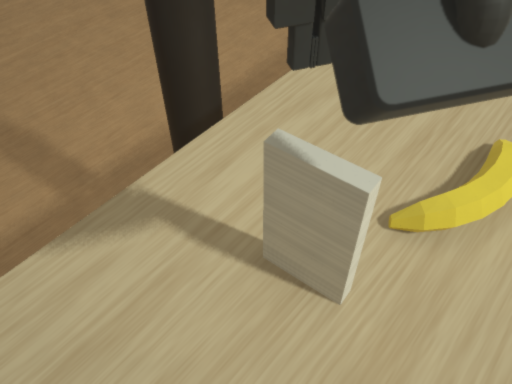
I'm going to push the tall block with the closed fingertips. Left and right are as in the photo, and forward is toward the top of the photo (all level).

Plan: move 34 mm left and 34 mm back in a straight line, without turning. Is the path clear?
Yes.
